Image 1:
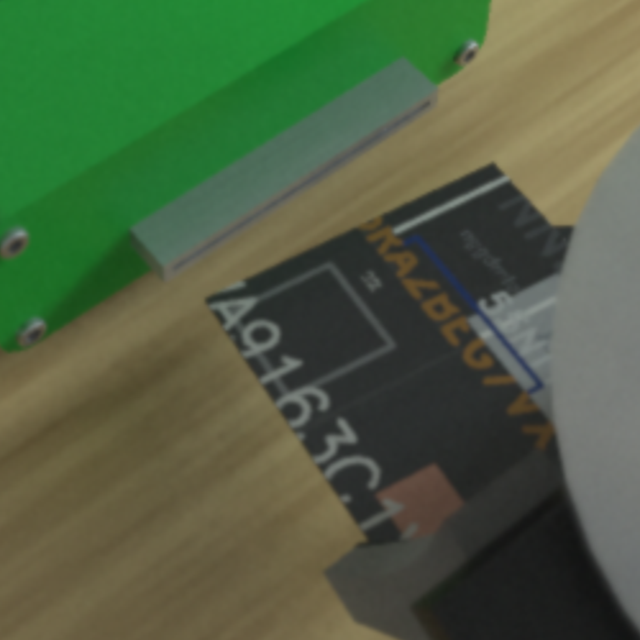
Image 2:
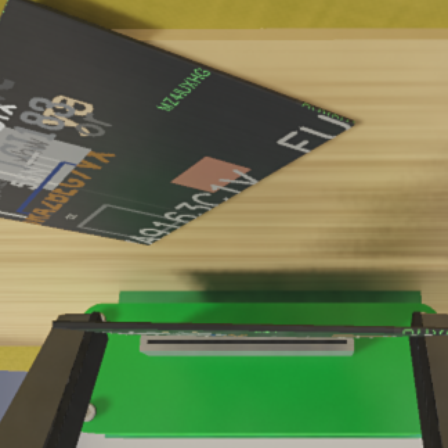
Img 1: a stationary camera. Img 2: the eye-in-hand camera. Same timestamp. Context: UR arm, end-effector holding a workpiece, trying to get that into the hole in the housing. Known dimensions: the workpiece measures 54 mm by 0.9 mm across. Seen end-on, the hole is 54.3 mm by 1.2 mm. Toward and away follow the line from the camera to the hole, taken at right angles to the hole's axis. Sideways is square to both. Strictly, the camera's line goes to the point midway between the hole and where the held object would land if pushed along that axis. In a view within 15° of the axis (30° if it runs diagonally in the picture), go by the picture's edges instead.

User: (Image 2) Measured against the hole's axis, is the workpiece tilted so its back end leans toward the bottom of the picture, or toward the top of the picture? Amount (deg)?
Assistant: Down, 9°
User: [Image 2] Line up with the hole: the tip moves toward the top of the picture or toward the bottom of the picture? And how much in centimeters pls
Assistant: 0.00 cm
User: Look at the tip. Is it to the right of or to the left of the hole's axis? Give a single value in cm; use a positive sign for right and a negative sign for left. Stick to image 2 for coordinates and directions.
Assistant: 0.00
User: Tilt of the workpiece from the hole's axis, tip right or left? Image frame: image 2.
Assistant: Left
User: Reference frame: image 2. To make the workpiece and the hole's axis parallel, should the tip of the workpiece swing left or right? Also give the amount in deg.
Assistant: Right, 9°
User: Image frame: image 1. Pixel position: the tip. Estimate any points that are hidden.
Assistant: (352, 229)
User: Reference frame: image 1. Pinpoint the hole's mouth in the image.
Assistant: (306, 182)
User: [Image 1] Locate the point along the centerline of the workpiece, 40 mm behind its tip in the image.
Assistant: (492, 403)
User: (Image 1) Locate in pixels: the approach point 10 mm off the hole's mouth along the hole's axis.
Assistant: (345, 222)
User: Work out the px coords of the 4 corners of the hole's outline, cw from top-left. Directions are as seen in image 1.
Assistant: (178, 263), (425, 103), (424, 108), (179, 267)
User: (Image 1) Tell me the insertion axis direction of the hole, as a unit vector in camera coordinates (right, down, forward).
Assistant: [-0.62, -0.59, 0.52]
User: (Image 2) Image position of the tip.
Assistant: (242, 334)
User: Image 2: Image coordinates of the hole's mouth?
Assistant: (246, 341)
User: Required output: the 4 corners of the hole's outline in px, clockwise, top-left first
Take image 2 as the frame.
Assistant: (151, 339), (342, 339), (342, 344), (150, 344)
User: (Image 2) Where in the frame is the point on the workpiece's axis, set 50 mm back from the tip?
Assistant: (256, 332)
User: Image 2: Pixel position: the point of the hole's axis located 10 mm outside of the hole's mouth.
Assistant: (243, 335)
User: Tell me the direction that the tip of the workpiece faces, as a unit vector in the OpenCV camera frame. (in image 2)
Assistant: [-0.16, 0.18, 0.97]
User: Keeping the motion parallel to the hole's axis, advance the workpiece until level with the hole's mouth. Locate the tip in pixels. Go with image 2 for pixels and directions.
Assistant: (247, 341)
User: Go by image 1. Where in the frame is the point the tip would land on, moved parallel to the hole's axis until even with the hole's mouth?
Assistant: (306, 182)
